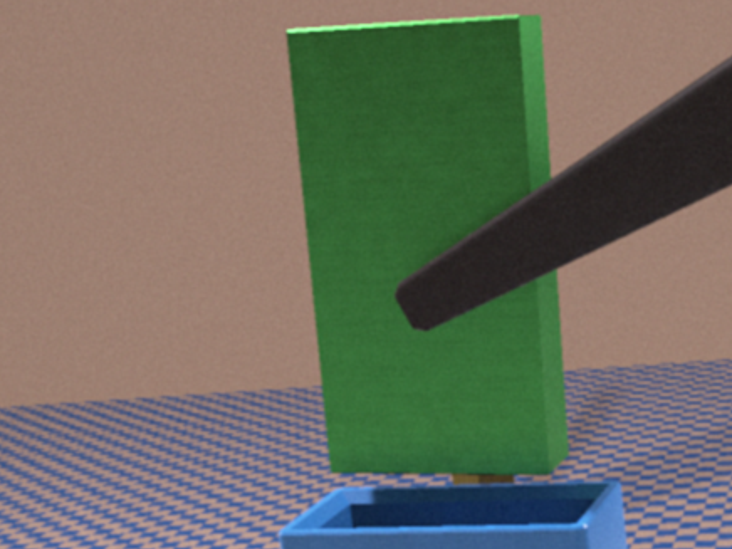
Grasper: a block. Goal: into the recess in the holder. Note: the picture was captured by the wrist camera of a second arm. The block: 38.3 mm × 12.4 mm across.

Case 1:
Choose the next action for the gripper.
Tilt the block's tail end 2° to the left, pivoting on its tip. Move the block 8.5 mm nearer to the camera. Then guide it straight in.
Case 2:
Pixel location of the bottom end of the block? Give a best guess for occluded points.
(450, 464)
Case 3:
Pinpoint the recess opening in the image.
(451, 506)
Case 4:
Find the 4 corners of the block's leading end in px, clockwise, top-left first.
(330, 473), (358, 454), (568, 456), (549, 475)
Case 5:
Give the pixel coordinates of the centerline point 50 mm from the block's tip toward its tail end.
(425, 166)
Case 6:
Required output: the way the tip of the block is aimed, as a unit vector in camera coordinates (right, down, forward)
[0.06, 0.97, 0.25]
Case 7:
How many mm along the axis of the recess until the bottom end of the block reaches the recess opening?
4.8 mm
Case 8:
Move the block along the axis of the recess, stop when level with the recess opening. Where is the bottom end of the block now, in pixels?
(453, 492)
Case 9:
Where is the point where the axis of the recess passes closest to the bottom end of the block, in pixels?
(448, 477)
